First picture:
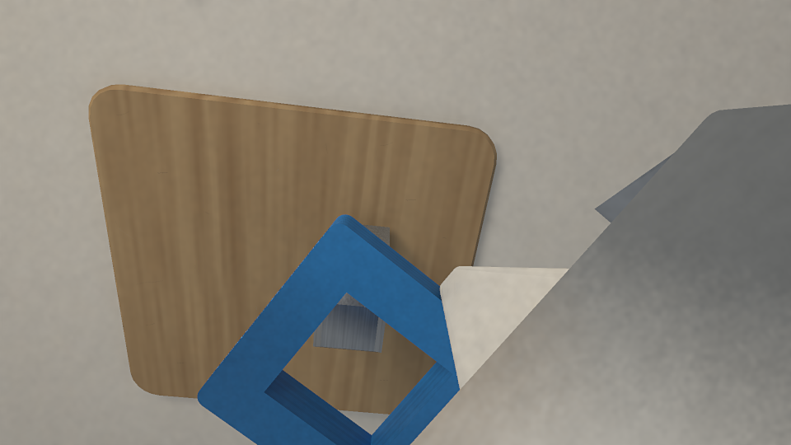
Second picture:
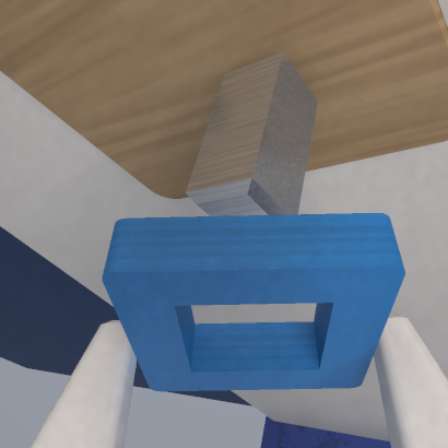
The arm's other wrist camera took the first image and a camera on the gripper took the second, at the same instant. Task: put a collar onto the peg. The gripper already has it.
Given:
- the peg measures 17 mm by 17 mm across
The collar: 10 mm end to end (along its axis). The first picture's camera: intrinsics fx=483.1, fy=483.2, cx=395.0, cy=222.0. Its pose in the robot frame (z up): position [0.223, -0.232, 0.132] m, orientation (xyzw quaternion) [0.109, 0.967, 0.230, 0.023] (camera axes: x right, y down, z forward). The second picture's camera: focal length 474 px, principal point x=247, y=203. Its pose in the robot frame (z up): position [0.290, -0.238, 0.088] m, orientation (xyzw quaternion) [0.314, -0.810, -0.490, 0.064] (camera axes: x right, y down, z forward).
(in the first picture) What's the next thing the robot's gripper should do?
Swing the collar's rear end 2 degrees to the right and 16 degrees away from the viewer, pivoting on its leading end. Turn it 32 degrees anticlockwise, as seen from its rear end. Move the collar 3.4 mm to the left and 5.0 mm away from the viewer. Then guide it straight on.
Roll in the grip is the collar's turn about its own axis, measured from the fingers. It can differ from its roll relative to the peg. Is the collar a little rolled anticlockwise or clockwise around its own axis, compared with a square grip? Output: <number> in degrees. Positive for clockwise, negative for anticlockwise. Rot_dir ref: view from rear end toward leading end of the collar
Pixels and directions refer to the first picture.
0
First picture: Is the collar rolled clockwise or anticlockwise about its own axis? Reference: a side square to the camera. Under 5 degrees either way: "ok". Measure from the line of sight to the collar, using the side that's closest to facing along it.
Clockwise
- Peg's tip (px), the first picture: x=349, y=327
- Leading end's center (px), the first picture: x=362, y=357
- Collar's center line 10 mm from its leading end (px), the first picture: x=358, y=382
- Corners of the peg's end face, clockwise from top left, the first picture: x=323, y=302, x=379, y=308, x=373, y=351, x=320, y=346
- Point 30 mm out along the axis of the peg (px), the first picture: x=336, y=434
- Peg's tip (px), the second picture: x=239, y=216
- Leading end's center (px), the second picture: x=253, y=290
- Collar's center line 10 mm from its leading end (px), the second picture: x=254, y=339
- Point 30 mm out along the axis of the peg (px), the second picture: x=202, y=362
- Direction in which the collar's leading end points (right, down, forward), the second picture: [-0.01, -0.74, 0.68]
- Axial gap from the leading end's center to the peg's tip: 15.2 mm
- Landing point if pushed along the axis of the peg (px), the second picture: x=268, y=221
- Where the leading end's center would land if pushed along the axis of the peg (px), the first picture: x=365, y=312
